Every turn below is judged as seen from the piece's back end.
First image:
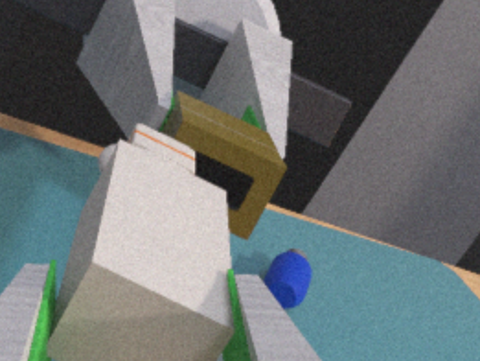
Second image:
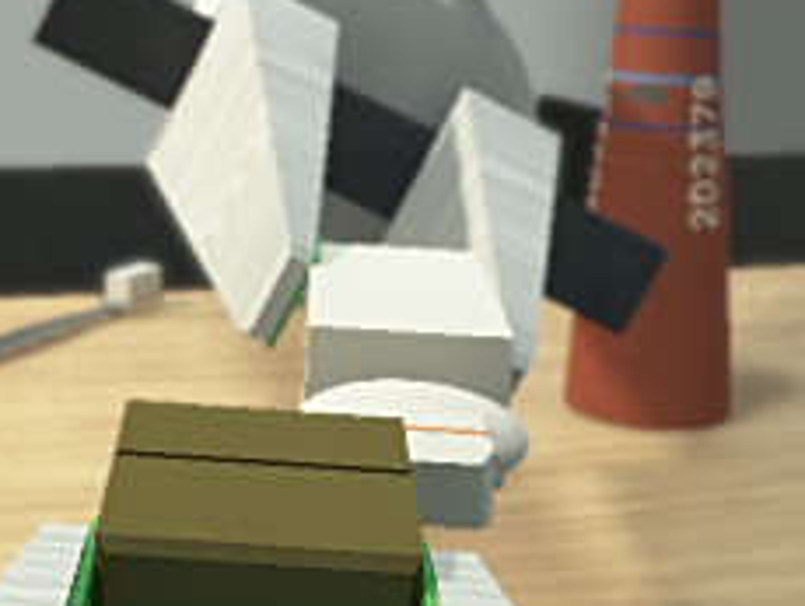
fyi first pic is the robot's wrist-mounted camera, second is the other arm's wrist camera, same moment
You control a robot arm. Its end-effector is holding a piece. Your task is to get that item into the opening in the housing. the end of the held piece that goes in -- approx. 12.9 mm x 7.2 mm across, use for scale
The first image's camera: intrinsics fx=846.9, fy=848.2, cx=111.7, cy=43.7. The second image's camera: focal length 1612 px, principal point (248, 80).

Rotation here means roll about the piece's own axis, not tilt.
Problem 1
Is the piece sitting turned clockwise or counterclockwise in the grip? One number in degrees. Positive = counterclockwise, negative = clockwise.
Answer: -24
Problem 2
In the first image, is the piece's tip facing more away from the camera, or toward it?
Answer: away
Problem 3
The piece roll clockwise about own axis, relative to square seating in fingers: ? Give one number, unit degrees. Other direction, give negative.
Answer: 24
